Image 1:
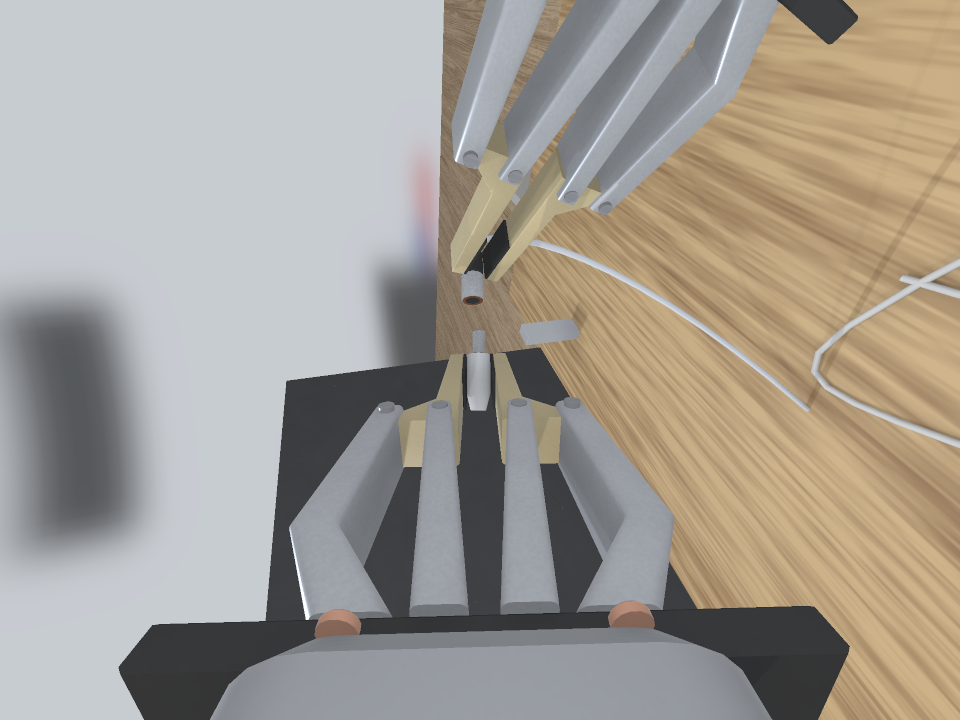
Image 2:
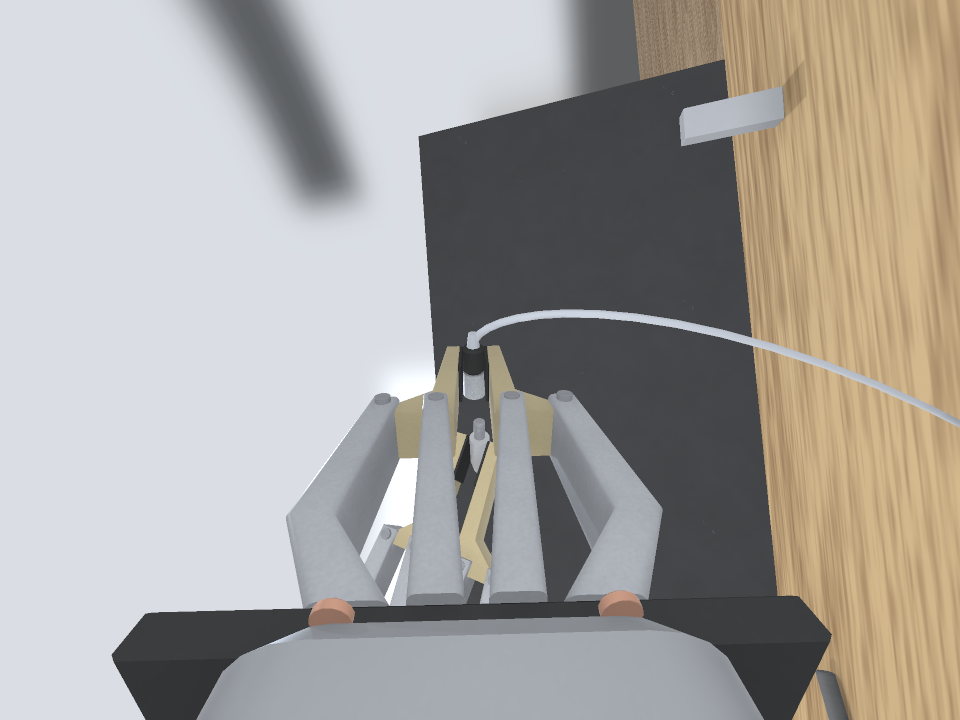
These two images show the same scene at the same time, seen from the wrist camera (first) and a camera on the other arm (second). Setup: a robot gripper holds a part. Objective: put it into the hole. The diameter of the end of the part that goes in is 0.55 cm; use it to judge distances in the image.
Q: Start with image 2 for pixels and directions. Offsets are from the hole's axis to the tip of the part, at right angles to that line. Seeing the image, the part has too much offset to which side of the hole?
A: The right
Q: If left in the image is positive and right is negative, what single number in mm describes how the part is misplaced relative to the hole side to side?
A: -1.9 mm
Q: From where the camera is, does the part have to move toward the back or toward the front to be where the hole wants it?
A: back
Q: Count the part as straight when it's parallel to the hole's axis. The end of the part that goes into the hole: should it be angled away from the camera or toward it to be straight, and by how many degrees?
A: Away from the camera, 5°
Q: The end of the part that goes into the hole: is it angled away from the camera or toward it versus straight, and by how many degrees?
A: Toward the camera, 5°
